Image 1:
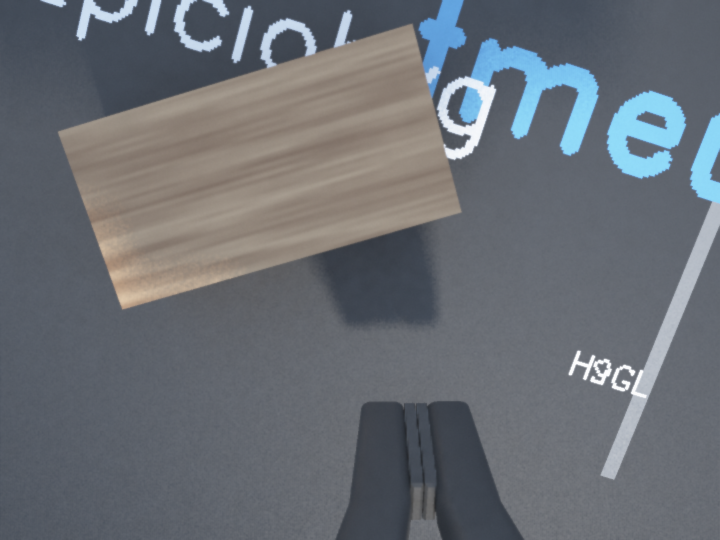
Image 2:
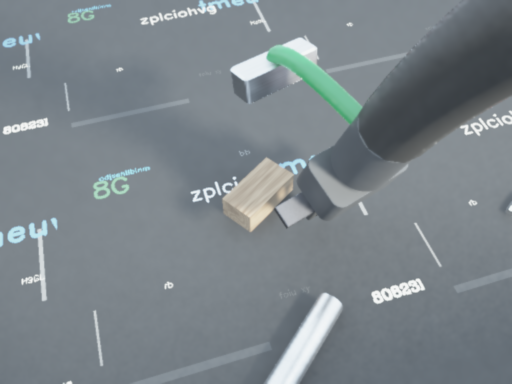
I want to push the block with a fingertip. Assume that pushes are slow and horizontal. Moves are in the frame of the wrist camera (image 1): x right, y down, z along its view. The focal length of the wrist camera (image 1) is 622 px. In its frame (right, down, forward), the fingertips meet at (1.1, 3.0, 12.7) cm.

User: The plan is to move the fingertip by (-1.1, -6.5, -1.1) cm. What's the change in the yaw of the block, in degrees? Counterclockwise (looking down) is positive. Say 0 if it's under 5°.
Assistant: 44

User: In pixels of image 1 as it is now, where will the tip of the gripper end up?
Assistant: (360, 85)
